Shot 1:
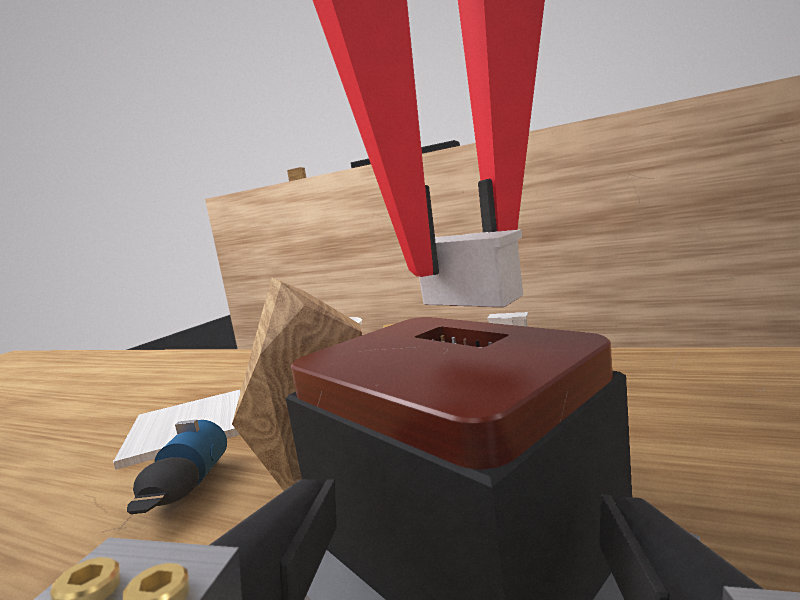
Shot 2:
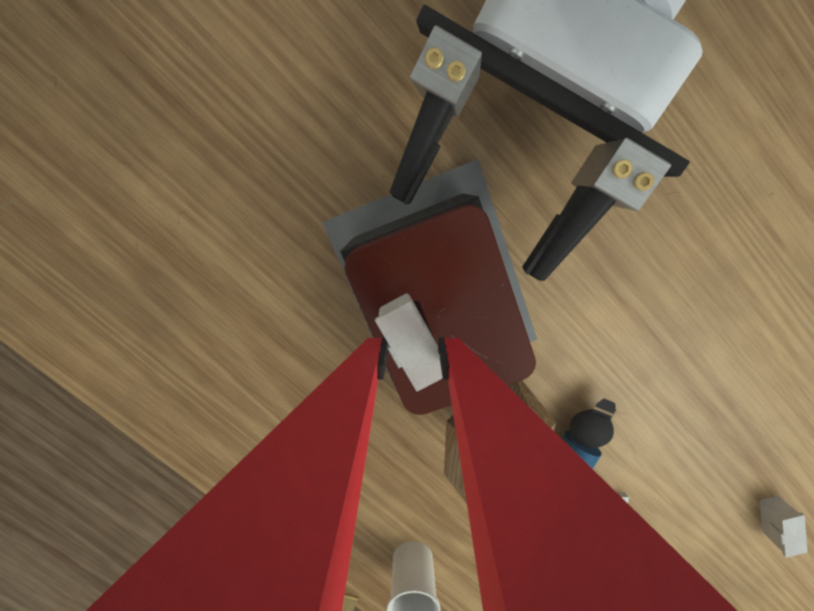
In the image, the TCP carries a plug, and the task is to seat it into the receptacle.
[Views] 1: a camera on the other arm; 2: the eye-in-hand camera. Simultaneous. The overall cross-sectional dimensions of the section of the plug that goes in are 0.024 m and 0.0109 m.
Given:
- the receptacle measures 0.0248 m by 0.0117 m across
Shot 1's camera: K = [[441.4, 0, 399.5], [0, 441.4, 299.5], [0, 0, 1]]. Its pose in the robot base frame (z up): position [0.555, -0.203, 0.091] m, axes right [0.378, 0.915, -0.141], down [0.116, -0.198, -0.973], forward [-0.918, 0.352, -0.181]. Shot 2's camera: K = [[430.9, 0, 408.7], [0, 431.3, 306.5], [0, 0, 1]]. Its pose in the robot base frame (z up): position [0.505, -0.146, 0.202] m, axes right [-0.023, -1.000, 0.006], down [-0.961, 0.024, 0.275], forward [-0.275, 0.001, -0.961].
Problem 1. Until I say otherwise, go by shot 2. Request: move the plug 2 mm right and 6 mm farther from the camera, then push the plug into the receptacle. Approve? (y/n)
No. Swing the plug's rear end 2° left, pivoting on its leading end. Roll it 7° clockwise, as seen from its rear end. Then make that move, and guide it straight in.
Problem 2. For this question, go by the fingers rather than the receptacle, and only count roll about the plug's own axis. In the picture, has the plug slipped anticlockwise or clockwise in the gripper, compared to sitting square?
anticlockwise
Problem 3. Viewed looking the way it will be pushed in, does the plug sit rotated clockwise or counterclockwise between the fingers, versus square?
counterclockwise
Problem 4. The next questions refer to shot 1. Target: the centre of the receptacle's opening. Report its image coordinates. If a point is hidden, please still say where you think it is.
(459, 335)
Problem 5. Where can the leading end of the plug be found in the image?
(471, 300)
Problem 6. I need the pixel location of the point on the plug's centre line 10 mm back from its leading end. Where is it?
(466, 262)
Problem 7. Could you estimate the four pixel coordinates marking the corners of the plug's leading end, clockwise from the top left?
(422, 305), (445, 294), (525, 295), (504, 308)
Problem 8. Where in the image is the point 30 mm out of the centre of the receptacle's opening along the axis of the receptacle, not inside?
(445, 224)
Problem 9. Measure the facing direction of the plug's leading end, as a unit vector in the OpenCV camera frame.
[0.17, 0.96, 0.22]
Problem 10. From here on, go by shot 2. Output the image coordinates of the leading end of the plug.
(410, 331)
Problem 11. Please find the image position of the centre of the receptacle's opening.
(415, 336)
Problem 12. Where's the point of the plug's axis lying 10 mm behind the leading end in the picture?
(412, 341)
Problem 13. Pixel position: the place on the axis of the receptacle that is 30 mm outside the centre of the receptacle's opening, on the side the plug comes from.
(417, 372)
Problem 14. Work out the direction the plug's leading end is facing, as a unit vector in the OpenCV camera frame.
[-0.05, -0.24, 0.97]
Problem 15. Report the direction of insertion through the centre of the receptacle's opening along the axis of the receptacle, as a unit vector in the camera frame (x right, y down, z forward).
[-0.01, -0.28, 0.96]
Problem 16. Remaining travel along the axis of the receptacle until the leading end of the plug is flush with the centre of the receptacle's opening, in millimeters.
10 mm
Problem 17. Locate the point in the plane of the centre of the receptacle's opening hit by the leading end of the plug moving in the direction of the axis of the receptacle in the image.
(410, 321)
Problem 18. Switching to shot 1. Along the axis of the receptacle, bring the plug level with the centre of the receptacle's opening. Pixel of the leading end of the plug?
(476, 338)
